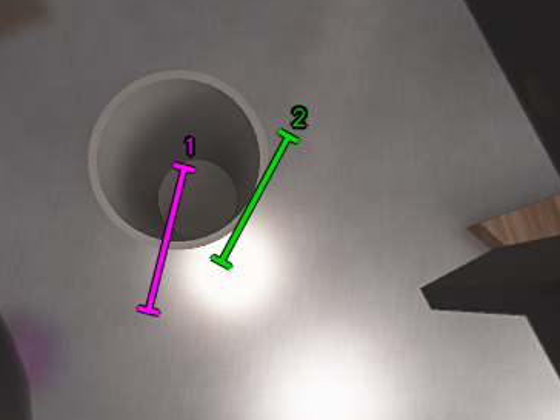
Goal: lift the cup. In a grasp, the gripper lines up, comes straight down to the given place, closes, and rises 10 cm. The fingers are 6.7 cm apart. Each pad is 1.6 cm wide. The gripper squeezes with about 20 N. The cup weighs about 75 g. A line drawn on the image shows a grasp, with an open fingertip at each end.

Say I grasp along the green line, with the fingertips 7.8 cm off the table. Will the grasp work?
No
